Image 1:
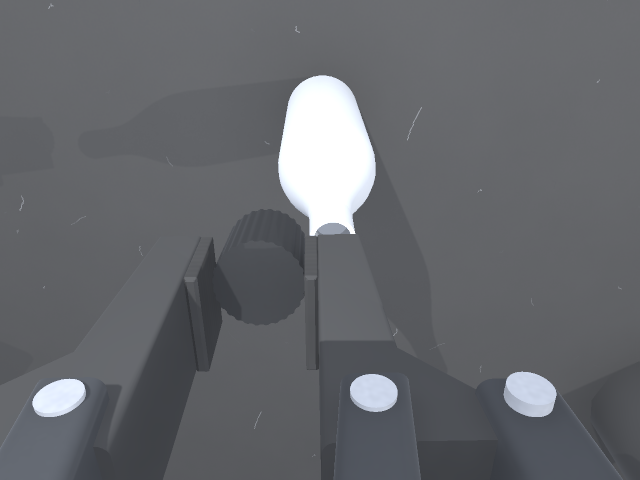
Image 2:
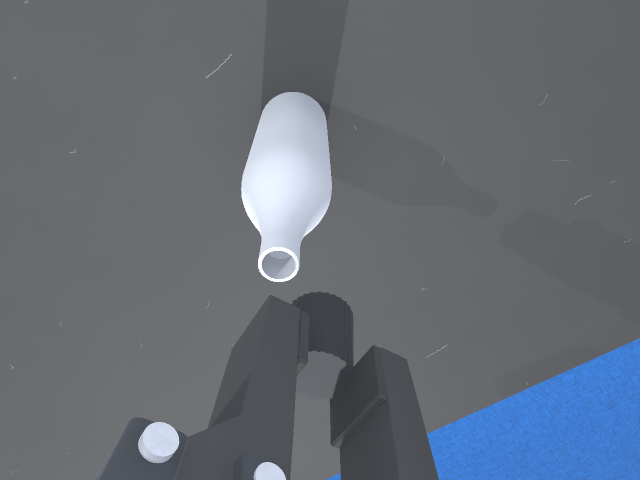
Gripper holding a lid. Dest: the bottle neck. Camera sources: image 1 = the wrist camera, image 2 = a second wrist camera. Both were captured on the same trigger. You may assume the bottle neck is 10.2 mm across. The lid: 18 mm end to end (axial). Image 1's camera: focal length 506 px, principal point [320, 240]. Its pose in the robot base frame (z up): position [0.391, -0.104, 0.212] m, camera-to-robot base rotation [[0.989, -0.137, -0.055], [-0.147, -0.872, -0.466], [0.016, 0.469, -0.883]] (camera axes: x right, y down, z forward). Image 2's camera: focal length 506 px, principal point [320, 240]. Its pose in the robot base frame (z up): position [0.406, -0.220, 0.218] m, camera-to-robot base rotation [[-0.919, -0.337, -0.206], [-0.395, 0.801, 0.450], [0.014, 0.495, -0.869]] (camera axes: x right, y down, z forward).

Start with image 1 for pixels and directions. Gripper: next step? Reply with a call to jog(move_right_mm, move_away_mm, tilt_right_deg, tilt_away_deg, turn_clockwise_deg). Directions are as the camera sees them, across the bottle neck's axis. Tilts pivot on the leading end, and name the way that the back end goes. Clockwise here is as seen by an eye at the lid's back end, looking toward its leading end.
jog(13.6, 2.2, 0, 8, 0)
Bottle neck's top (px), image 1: [332, 239]
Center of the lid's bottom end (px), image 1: [267, 246]
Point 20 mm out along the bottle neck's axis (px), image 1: [336, 290]
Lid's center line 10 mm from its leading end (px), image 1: [263, 266]
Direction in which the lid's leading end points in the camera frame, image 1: [-0.02, -0.35, 0.94]
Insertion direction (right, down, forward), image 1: [-0.02, -0.47, 0.88]
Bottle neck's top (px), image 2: [278, 265]
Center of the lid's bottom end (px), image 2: [320, 316]
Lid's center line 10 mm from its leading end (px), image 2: [317, 348]
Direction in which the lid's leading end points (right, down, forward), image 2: [0.06, -0.59, 0.81]
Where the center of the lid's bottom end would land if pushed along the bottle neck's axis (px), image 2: [319, 296]
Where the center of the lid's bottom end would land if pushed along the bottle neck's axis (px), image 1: [270, 228]
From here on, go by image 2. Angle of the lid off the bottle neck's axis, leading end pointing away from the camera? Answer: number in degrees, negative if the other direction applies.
-7
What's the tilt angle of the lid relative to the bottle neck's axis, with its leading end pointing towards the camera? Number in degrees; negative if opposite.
7
